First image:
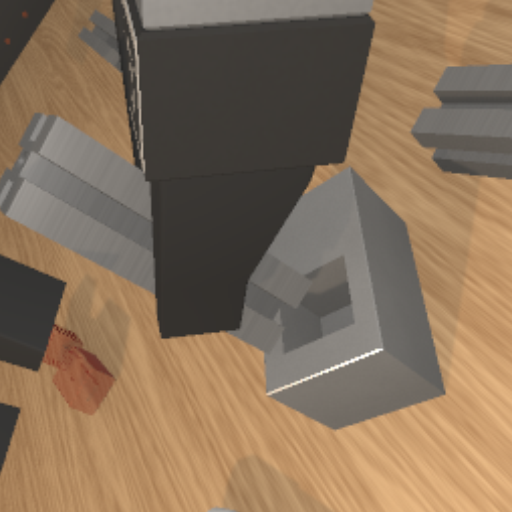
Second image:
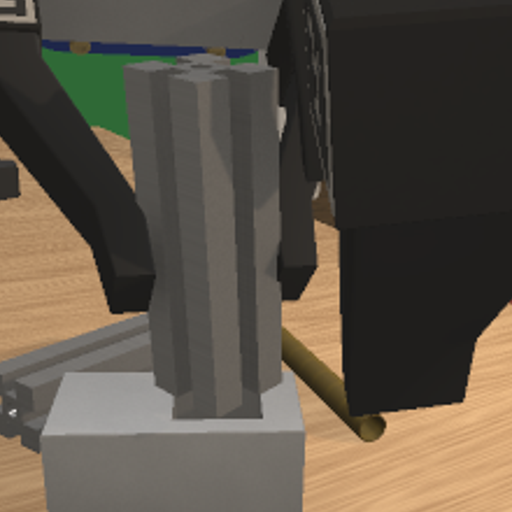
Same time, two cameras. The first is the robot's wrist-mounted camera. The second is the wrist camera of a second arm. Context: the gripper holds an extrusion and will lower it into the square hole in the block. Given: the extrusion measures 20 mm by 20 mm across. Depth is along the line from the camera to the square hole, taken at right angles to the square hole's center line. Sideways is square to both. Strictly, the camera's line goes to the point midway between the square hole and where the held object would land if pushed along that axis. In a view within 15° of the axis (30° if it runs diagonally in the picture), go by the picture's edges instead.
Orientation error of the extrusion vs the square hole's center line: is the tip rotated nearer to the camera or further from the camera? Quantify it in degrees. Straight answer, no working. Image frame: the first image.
Nearer, 5°

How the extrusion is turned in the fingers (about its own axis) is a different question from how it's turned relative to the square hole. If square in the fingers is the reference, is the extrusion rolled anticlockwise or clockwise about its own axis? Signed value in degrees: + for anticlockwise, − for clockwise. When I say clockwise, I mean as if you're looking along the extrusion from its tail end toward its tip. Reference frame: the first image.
29

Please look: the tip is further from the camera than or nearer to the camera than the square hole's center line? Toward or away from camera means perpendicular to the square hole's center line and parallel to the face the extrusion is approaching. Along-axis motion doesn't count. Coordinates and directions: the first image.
Further
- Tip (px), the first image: (268, 306)
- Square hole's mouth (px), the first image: (313, 304)
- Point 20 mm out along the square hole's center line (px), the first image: (263, 269)
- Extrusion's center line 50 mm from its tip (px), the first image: (102, 208)
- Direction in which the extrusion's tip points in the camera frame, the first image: [0.77, 0.37, 0.53]
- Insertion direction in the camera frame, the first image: [0.70, 0.37, 0.61]
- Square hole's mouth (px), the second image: (217, 399)
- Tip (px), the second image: (219, 384)
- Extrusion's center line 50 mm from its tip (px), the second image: (206, 165)
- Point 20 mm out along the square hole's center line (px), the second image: (217, 320)
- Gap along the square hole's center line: 8 mm
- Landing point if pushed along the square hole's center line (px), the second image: (219, 414)
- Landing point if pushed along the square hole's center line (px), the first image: (287, 318)
